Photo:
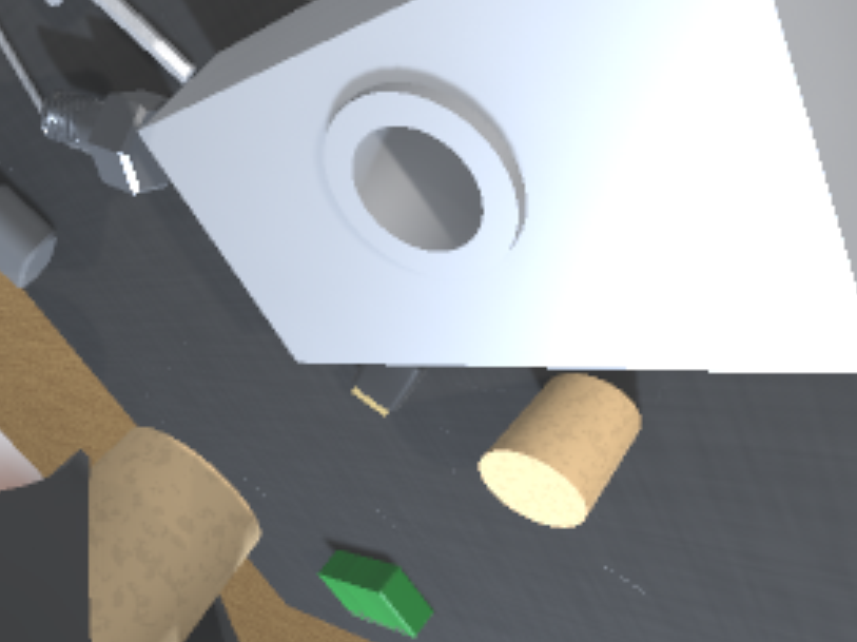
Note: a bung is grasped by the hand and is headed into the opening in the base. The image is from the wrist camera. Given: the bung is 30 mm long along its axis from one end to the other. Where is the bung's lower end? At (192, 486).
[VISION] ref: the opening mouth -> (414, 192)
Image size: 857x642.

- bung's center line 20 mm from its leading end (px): (107, 584)
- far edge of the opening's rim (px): (383, 228)
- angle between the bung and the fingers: 59°
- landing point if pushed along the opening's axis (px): (469, 169)

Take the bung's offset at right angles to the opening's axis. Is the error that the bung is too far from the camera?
No

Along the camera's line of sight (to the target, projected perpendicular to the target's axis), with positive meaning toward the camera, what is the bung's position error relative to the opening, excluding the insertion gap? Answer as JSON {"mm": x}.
{"mm": 13.2}

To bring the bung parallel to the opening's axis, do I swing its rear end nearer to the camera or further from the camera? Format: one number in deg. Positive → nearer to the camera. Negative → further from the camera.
-2
